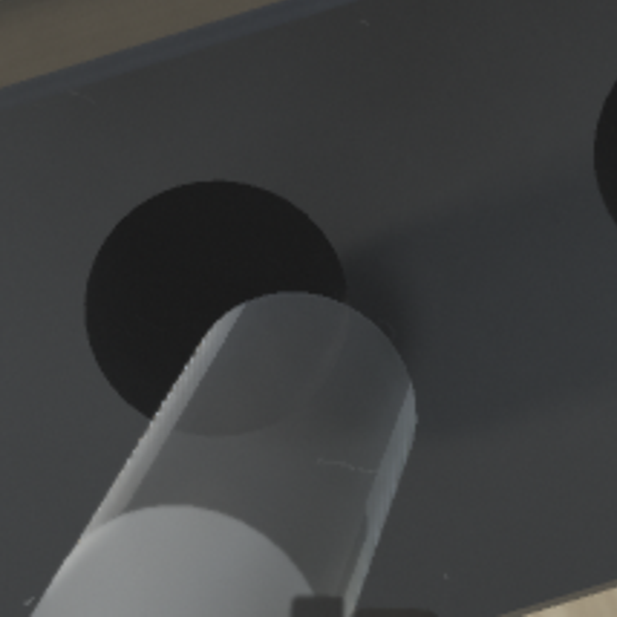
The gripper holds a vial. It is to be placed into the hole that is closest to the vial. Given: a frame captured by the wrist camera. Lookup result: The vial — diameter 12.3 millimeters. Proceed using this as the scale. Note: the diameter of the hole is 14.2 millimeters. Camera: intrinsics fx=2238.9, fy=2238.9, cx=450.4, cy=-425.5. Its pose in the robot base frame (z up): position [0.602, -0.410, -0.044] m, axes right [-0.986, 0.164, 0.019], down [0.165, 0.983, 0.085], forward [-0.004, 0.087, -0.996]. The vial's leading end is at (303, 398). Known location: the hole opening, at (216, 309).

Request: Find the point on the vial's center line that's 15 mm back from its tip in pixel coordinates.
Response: (235, 541)
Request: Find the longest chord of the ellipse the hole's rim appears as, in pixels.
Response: 265 px
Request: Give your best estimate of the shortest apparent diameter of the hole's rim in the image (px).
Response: 254 px
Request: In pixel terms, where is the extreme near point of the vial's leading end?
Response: (319, 298)
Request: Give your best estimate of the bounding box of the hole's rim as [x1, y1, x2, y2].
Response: [84, 181, 348, 436]
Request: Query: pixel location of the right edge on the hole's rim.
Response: (347, 327)
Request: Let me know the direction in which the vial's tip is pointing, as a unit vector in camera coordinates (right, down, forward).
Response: [0.14, -0.08, 0.99]
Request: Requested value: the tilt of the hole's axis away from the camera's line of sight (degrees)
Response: 23°
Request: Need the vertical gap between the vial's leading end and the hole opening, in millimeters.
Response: 2.9 mm
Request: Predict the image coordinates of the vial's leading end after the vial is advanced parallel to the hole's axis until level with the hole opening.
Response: (306, 373)
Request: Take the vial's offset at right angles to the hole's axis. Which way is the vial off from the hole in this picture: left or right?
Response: right
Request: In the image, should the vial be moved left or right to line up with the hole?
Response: Left
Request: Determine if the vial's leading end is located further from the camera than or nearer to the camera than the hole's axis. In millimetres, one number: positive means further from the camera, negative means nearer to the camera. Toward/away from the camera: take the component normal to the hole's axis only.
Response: 2.9
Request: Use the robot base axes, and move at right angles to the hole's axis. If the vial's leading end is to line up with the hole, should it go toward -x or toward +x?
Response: +x
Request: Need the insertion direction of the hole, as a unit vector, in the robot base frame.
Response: [0.00, 0.00, -1.00]
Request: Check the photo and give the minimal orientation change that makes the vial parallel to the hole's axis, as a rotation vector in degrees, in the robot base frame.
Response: [-2, -9, 0]
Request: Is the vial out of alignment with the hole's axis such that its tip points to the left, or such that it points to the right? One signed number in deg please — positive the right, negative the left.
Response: 9
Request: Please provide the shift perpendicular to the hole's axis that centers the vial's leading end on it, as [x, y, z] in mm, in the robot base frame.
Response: [4.1, -4.4, 0.0]
